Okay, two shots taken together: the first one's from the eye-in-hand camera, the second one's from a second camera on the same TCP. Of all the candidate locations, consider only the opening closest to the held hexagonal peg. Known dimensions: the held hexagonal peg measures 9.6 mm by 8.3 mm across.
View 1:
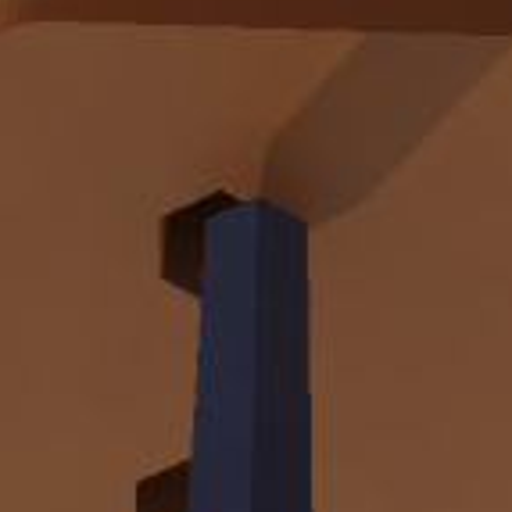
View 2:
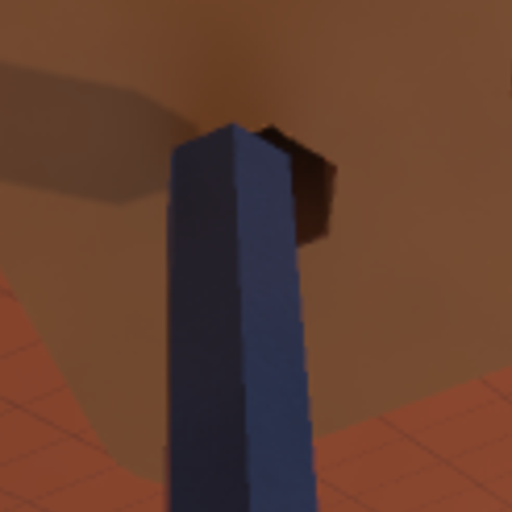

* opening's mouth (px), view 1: [220, 249]
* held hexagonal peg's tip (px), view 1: [256, 246]
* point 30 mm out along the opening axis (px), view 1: [210, 460]
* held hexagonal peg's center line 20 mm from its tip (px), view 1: [252, 390]
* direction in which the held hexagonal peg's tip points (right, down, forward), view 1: [0.05, -0.38, 0.92]
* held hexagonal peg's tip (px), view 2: [227, 181]
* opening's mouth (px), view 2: [263, 194]
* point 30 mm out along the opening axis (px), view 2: [259, 444]
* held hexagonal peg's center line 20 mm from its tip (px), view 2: [233, 336]
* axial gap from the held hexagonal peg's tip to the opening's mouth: 2 mm
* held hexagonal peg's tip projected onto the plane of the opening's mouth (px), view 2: [228, 169]
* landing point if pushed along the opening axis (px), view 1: [256, 236]
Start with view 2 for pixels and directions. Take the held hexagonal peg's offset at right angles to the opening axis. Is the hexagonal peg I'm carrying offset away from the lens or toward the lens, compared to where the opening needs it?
It's offset toward the lens.
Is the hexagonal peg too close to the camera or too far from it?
Too close
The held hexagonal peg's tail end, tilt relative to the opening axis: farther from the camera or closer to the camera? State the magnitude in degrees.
1° closer
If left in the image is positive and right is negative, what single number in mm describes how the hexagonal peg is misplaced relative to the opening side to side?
+3 mm
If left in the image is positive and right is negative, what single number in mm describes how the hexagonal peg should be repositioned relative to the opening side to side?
-3 mm
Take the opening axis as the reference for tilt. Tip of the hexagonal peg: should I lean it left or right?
Right.
